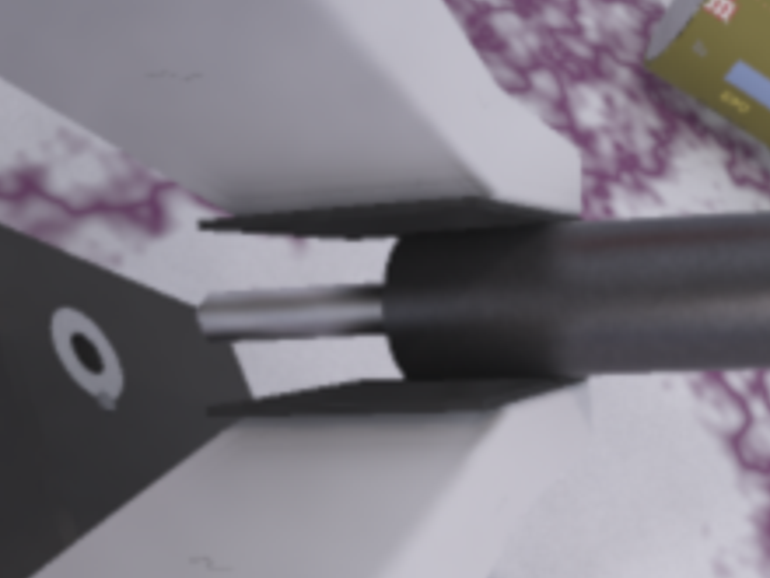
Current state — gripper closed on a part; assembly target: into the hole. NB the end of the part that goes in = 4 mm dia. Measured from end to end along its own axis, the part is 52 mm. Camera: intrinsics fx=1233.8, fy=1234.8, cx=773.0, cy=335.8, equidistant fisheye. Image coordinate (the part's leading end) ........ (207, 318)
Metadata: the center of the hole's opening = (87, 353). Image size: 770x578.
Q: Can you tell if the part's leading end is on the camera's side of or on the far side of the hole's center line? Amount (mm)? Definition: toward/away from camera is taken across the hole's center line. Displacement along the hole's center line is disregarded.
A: Camera's side, 7.2 mm
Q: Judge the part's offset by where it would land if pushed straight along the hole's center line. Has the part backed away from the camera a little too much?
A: No
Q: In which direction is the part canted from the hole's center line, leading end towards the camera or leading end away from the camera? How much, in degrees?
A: Away, 14°
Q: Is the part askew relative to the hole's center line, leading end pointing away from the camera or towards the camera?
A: Away
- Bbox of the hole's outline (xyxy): [70, 332, 103, 375]
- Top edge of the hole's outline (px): (73, 333)
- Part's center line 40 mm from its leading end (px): (707, 292)
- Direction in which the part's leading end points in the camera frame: [-0.99, 0.04, 0.11]
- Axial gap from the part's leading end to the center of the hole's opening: 14.7 mm
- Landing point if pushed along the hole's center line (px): (78, 412)
